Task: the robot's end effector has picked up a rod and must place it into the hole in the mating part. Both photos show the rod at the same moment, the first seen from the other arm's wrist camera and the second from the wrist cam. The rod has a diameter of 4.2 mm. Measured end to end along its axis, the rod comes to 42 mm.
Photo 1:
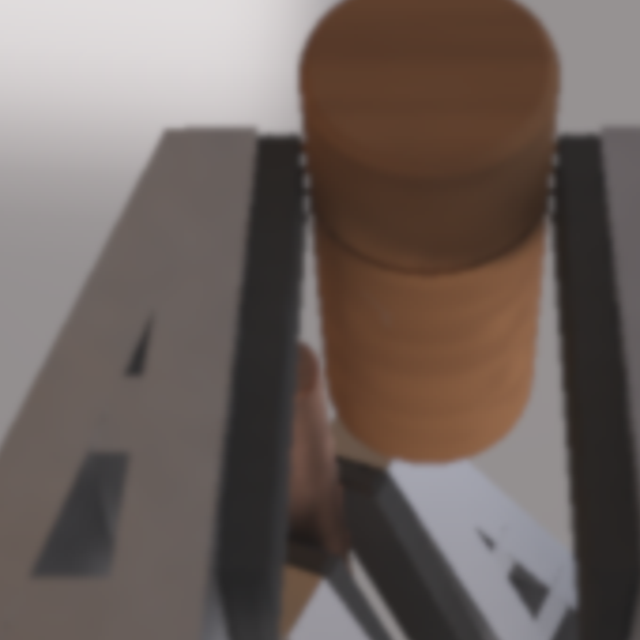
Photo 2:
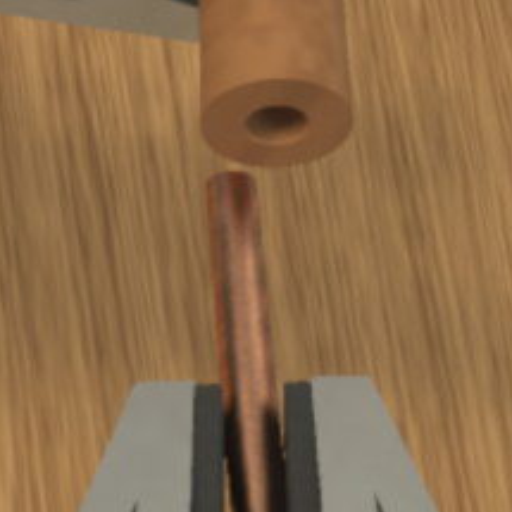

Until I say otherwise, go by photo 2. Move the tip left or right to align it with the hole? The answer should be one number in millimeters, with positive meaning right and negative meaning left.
4
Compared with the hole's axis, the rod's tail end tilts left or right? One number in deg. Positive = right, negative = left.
3
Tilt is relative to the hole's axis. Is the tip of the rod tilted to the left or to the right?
The tip is tilted to the left.
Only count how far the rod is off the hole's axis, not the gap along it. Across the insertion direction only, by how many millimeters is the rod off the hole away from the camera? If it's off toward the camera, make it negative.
+7 mm
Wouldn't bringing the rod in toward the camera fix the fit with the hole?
Yes
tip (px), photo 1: [282, 368]
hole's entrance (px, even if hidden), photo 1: [429, 369]
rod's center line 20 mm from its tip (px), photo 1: [310, 511]
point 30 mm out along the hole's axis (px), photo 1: [429, 590]
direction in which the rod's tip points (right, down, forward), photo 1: [-0.02, -0.62, -0.79]
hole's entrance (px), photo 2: [276, 126]
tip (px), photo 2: [230, 181]
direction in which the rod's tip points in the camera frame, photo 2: [-0.07, -0.90, 0.43]
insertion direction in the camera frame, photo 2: [-0.02, -0.90, 0.43]
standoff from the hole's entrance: 0 mm
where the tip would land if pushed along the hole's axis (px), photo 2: [230, 179]
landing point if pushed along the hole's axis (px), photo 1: [282, 366]
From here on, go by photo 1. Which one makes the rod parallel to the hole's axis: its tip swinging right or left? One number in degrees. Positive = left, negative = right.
-2
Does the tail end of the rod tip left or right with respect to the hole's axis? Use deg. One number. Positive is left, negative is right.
-2
